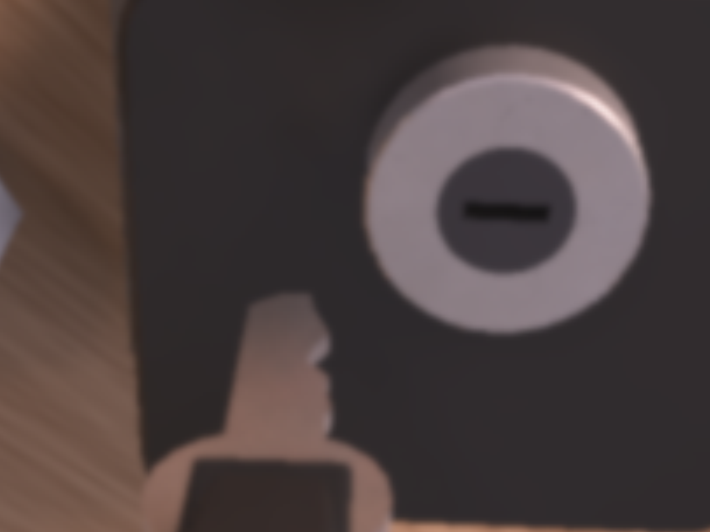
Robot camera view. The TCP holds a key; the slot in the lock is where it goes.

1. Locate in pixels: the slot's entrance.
(506, 212)
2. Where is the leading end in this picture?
(296, 301)
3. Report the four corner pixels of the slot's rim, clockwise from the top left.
(463, 201), (550, 205), (548, 222), (462, 218)
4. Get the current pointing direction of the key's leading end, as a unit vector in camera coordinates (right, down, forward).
[0.02, -0.53, 0.85]
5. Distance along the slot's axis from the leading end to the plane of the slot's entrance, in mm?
12 mm
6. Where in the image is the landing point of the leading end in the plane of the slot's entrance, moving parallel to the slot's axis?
(303, 248)
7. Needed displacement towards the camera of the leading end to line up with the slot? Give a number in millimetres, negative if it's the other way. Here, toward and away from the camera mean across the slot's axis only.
4
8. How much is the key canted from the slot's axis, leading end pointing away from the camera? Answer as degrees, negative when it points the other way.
4
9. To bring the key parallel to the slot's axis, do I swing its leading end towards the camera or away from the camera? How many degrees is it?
Towards, 4°
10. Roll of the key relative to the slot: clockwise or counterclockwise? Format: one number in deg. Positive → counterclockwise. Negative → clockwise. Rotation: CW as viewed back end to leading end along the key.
0
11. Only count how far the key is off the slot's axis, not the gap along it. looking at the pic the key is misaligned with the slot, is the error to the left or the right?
to the left
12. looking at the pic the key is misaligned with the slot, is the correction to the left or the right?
to the right
